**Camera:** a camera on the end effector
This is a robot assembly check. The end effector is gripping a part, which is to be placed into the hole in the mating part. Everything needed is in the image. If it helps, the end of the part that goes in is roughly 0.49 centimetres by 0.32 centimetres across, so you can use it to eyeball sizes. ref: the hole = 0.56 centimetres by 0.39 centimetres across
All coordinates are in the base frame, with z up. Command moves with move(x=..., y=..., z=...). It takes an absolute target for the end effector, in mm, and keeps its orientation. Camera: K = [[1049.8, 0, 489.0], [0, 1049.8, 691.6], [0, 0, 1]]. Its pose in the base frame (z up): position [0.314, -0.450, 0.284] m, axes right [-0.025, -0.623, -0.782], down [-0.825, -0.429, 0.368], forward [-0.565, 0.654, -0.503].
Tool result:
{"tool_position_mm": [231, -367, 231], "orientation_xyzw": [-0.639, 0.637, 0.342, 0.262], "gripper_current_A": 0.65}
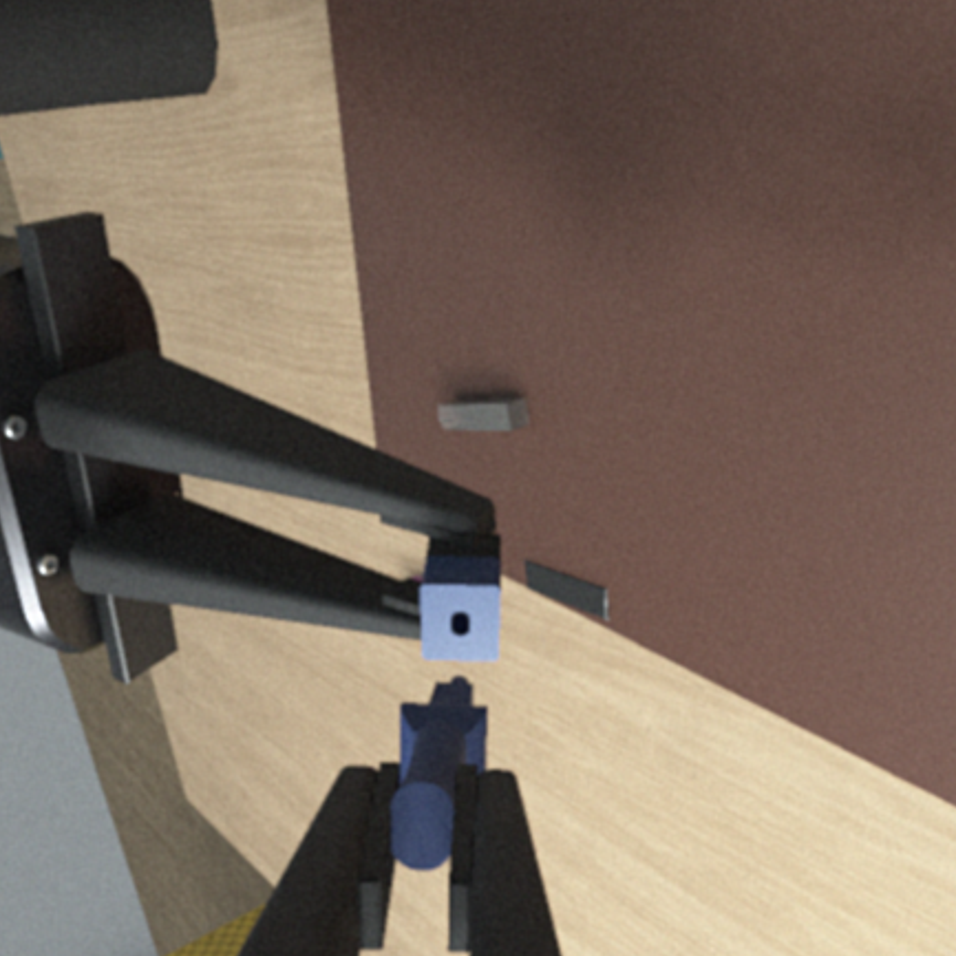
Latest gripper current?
0.65 A
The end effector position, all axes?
[231, -367, 231]
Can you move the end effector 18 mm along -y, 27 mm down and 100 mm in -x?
move(x=131, y=-385, z=204)
